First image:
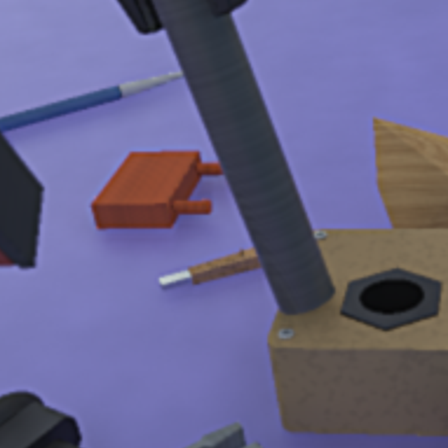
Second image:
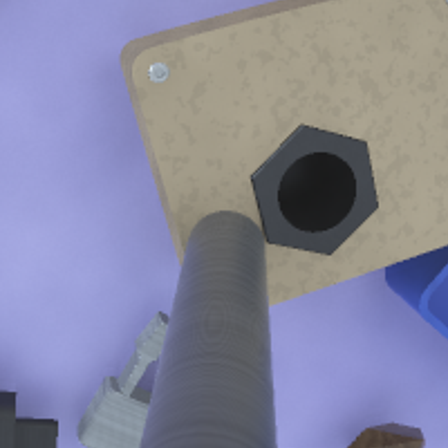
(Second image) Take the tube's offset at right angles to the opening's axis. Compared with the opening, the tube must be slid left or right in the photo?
Right

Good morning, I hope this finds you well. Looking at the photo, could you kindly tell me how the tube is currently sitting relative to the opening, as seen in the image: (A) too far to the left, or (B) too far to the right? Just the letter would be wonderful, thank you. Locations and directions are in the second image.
A

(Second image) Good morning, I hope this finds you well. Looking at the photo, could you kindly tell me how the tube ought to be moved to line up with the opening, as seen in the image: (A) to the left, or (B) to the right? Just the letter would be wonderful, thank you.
B

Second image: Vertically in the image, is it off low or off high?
Low

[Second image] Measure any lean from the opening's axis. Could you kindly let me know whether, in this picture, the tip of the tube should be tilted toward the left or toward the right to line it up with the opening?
The tip should be tilted toward the left.

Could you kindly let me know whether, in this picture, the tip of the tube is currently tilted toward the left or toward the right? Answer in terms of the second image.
The tip is tilted toward the right.

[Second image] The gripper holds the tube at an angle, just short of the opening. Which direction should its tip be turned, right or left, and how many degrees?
Left, 14 degrees
